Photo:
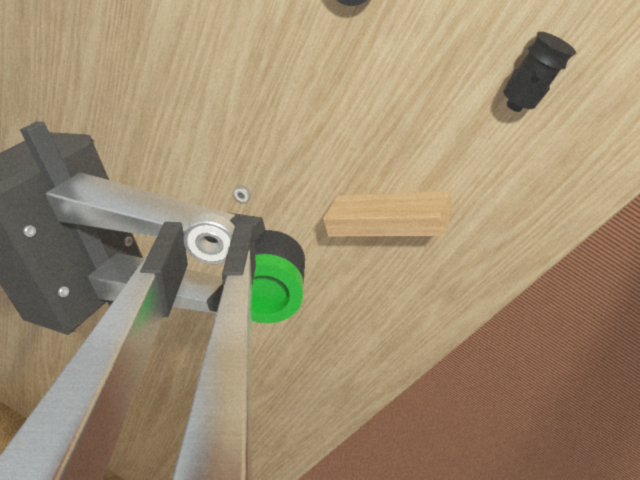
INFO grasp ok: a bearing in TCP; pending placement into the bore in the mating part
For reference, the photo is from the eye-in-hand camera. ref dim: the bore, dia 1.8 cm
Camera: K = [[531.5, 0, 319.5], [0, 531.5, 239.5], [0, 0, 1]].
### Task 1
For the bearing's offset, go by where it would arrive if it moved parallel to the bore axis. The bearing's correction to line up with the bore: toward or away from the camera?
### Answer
Away

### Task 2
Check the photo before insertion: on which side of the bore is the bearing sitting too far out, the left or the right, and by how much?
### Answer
The left, 22.2 mm
